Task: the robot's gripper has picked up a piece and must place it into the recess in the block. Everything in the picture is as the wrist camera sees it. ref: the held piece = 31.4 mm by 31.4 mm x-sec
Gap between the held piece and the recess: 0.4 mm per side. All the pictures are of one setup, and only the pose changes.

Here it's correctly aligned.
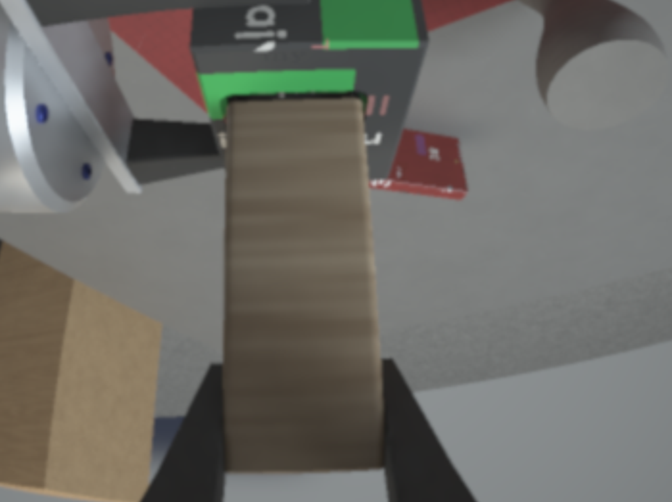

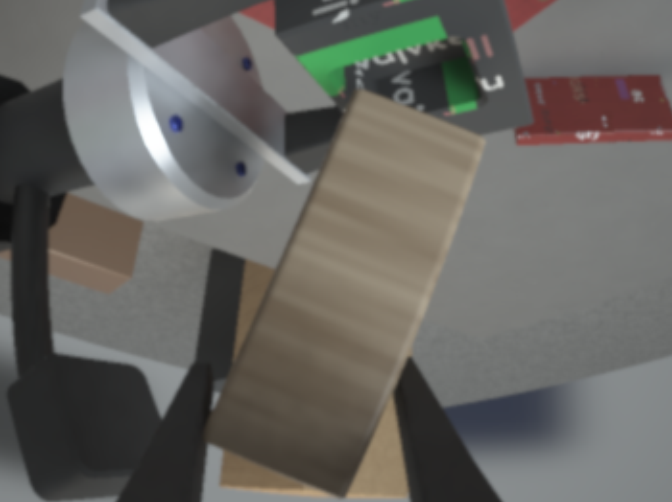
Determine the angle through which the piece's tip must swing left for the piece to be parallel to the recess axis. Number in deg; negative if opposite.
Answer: 26
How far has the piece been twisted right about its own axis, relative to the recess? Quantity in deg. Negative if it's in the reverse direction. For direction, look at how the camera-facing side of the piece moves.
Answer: 26
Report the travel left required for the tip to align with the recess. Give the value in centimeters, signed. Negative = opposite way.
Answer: -0.20
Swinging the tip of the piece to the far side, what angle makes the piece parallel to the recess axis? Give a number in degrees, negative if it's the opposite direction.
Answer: 1
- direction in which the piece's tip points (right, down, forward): [0.40, -0.89, 0.22]
